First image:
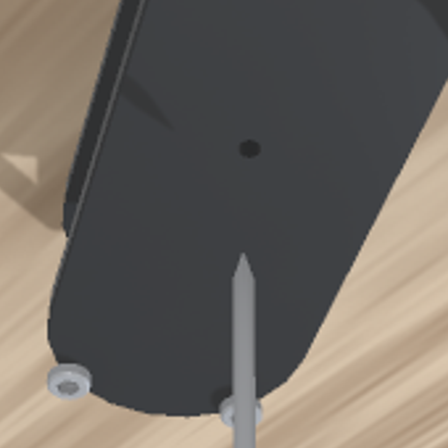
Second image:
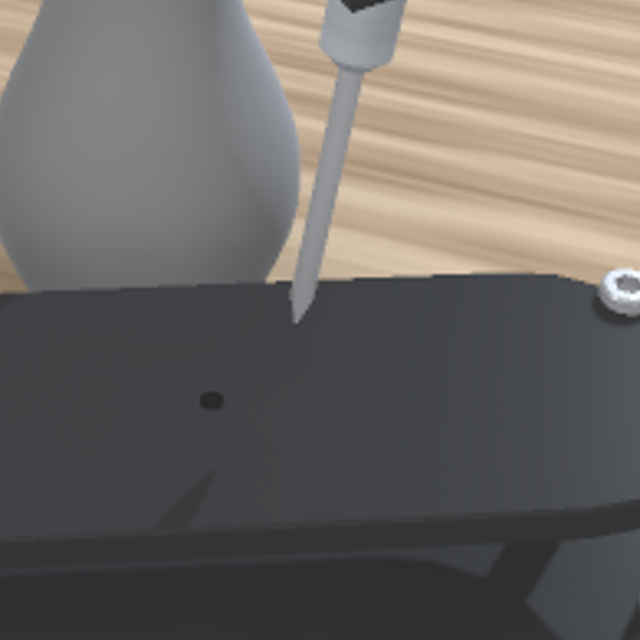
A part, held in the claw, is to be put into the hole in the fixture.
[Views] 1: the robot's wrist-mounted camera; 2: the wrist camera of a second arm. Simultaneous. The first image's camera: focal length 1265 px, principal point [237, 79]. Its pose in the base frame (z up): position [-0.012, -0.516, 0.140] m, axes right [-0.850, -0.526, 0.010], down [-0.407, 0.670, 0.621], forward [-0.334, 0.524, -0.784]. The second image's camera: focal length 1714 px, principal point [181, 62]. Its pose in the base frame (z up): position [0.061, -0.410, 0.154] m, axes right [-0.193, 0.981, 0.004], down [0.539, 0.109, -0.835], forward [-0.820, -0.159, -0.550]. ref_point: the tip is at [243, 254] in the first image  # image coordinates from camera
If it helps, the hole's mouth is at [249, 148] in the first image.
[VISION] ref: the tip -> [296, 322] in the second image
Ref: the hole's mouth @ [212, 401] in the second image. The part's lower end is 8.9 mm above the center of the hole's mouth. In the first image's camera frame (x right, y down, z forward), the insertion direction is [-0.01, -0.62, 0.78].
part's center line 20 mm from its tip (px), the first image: [244, 406]
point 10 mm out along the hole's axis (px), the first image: [251, 207]
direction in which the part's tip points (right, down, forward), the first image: [0.00, -0.72, 0.69]
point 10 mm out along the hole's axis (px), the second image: [213, 329]
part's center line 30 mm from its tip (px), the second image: [349, 77]
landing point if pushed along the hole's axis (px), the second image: [292, 385]
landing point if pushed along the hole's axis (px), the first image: [242, 202]
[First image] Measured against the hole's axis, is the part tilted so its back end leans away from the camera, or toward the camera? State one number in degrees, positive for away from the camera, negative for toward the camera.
8
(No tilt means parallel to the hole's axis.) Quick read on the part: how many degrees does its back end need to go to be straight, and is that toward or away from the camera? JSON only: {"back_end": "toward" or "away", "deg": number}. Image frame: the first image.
{"back_end": "toward", "deg": 8}
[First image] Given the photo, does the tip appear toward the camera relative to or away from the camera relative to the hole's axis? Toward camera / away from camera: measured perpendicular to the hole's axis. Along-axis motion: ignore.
away
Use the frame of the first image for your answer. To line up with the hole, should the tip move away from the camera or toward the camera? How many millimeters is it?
toward, 8.8 mm
